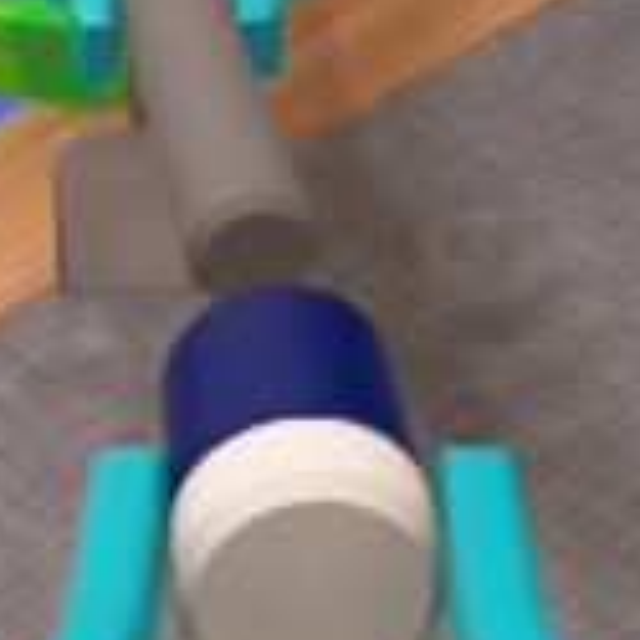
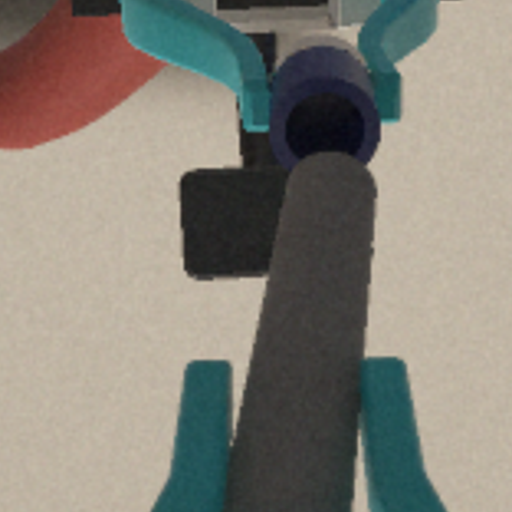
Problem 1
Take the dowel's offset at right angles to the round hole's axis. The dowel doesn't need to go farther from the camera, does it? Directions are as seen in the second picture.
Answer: Yes, it does.
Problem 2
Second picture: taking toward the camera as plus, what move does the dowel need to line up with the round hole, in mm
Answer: -1 mm
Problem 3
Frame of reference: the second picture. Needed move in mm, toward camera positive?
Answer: -1 mm
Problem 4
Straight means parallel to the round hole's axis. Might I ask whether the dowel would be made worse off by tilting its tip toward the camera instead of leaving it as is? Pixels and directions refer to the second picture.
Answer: Yes
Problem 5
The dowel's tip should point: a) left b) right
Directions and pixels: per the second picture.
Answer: a
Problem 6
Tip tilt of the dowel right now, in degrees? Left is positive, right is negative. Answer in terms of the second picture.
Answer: -7.4°
